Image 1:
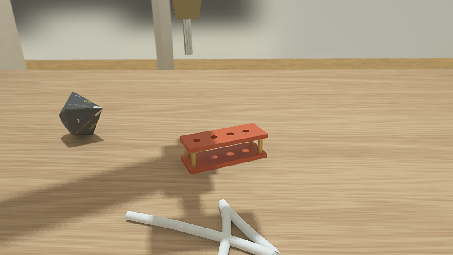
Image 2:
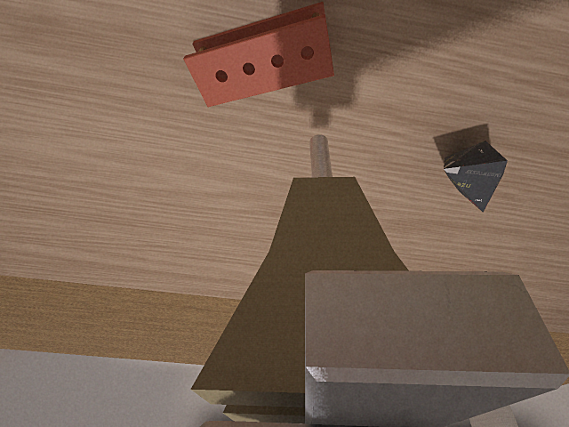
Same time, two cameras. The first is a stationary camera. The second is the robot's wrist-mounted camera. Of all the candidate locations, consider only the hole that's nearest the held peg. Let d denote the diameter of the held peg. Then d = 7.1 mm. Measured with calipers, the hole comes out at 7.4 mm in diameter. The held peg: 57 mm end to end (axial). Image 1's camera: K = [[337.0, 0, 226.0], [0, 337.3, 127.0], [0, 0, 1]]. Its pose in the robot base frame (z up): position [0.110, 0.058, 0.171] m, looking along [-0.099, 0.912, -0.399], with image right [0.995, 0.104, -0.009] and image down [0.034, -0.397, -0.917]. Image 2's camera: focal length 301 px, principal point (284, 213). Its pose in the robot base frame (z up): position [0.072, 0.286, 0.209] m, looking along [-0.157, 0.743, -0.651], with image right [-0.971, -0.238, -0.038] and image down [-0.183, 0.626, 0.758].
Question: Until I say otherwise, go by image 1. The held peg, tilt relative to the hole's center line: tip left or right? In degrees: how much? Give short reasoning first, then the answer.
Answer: Tip at (189, 54)
20 mm back along its center line: (187, 30)
If it were straight, that would be at (187, 30)
The difference has a component of 0.7 px left
At about 1.17 px/mm, that's 0.7 / 1.17 = 0.6 mm
Its tail end leans asin(0.6 / 20) = 2° that way, so its tip points right
Answer: 2 deg right
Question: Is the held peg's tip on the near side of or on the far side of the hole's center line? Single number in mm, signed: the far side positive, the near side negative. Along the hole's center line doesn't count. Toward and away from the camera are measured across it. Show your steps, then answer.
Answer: Image 1: tip at (189, 54), hole at (196, 140)
Image 2: tip at (318, 142), hole at (307, 53)
Let g be the gap along the axis, d the offset away from image 1's camera, and s the offset to the right in image 1
s ≈ -3.3 mm
In image 1 it looks 76.0 mm out along the axis: 0.9 g + 0.43 d = 76.0
In image 2 it looks 30.7 mm out along the axis: 0.36 g + 0.92 d - 0.11 s = 30.7
Solving: g = 84.5 mm, d = -0.1 mm
Answer: -0.1
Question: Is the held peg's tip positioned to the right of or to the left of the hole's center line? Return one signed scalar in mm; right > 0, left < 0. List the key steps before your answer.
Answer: Tip at (189, 54), hole at (196, 140)
Gap along the axis ≈ 84.4 mm
Pushed straight in, it lands at (193, 140)
Its miss has a component of 3.4 px left
Scale that way ≈ 1.02 px/mm
Offset = 3.4 / 1.02 = 3.3 mm
Answer: -3.3
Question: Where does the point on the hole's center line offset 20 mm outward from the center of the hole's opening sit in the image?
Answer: (196, 121)
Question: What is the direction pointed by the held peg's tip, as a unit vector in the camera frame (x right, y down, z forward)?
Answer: [0.04, 0.93, 0.37]
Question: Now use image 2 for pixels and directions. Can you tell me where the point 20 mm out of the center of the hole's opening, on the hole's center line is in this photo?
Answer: (307, 68)
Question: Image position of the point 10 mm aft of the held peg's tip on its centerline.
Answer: (320, 159)
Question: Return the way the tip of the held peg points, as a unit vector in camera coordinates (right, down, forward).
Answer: [0.01, -0.78, 0.62]
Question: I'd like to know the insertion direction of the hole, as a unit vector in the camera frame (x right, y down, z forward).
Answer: [0.04, -0.76, 0.65]
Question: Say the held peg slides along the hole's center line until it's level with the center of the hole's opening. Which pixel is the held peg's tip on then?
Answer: (313, 52)
